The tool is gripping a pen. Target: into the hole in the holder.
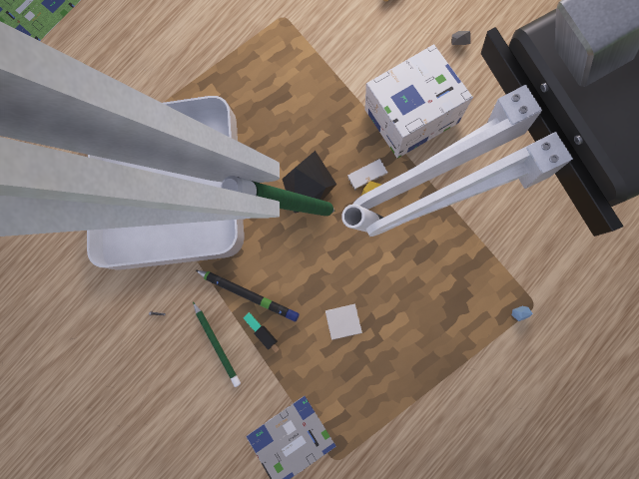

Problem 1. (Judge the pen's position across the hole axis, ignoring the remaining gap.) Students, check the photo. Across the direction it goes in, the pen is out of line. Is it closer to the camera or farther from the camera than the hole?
Farther
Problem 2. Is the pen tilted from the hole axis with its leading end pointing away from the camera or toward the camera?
away
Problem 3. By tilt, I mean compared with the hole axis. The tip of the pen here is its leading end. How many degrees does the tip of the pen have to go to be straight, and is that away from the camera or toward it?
4°, toward the camera
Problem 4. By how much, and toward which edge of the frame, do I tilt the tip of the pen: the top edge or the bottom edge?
2° toward the bottom edge
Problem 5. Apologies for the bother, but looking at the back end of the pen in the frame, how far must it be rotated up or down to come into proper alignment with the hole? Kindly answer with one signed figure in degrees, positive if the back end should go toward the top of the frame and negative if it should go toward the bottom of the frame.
+2°
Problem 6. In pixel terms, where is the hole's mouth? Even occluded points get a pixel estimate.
[353, 216]
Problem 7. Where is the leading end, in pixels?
[334, 210]
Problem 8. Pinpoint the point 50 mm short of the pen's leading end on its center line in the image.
[299, 203]
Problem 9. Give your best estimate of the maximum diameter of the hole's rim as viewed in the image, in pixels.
19 px
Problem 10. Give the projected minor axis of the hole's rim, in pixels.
17 px
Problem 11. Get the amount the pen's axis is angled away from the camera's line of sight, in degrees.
17 deg
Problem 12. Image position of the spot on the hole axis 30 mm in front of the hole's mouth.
[335, 210]
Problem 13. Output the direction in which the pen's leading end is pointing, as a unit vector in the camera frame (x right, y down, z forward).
[0.33, -0.01, 0.94]
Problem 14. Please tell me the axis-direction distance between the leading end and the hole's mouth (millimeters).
20.8 mm
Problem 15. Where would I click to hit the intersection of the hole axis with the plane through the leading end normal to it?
[341, 212]
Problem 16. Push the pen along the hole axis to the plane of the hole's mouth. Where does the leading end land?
[346, 214]
